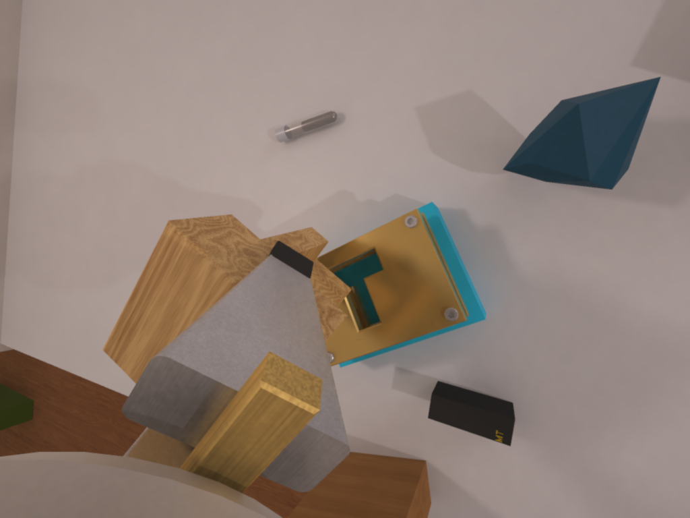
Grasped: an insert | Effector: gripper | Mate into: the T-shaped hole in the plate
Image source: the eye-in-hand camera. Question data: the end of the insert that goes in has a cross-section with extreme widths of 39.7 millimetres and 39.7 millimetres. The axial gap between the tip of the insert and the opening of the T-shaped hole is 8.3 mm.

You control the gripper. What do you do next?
Tilt the insert's back end 12° toward the top of the picture and 4° away from the viewer, pivoting on its tip. Turn it 25° clockwise, as seen from its back end. Move the insert 14 mm toward the bottom of the picture and 18 mm toward the viewer. Then push it straight in.
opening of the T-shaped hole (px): (356, 294)
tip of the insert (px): (319, 275)
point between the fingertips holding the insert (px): (251, 315)
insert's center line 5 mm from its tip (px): (316, 277)
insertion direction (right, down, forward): [0.41, 0.01, 0.91]
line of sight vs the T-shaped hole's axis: 23°
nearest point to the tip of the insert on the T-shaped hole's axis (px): (350, 295)
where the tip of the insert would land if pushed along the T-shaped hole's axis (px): (325, 274)
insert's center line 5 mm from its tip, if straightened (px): (315, 275)
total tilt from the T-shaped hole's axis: 13°
